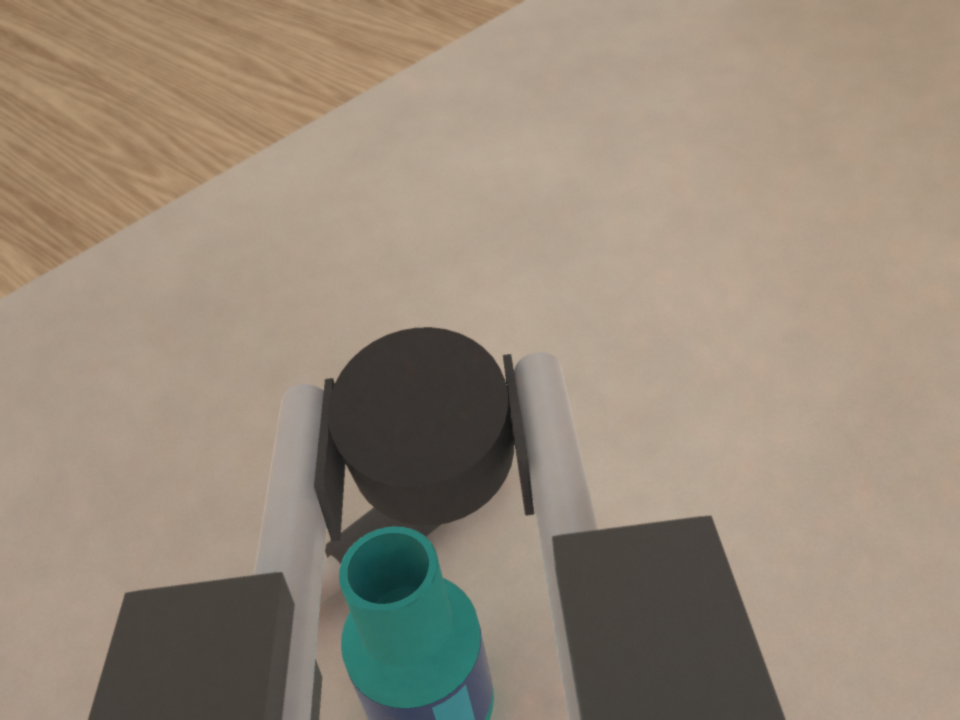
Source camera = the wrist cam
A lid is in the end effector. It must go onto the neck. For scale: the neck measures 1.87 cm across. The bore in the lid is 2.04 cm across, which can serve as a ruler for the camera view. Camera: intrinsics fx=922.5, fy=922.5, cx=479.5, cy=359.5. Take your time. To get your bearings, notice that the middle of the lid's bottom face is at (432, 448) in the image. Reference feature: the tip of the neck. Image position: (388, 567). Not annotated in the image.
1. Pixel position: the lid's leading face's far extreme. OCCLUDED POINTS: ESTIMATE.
(410, 381)

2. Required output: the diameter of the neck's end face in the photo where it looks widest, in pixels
102 px

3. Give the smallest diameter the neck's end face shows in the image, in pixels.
83 px

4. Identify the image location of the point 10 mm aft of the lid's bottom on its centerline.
(421, 415)

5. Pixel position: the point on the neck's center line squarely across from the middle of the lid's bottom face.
(337, 412)

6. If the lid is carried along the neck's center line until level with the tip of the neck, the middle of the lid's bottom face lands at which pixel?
(467, 603)

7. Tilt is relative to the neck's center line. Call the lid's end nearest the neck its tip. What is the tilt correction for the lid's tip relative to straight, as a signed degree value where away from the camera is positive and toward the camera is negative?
-14°

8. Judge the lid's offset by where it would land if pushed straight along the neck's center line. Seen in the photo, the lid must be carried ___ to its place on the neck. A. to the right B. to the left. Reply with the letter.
B

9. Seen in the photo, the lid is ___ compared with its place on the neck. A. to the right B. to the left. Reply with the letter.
A

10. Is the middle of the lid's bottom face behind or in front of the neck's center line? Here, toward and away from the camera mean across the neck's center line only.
in front

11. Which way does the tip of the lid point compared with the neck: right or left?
Right

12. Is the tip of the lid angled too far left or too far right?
Too far right
